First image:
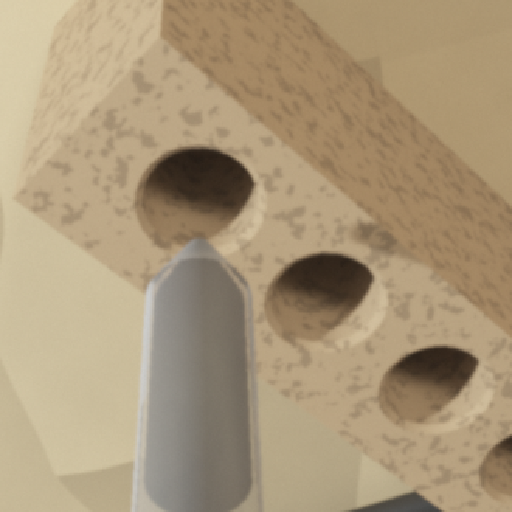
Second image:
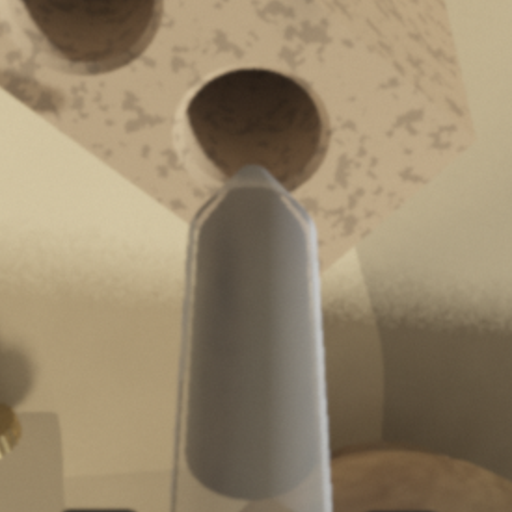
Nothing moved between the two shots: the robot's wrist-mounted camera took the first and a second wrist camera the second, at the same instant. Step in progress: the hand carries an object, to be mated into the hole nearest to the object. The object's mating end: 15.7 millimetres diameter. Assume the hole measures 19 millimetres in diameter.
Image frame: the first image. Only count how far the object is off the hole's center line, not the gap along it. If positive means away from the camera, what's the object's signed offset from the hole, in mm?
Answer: +0.8 mm
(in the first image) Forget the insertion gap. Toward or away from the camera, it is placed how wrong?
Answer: Too far away from the camera
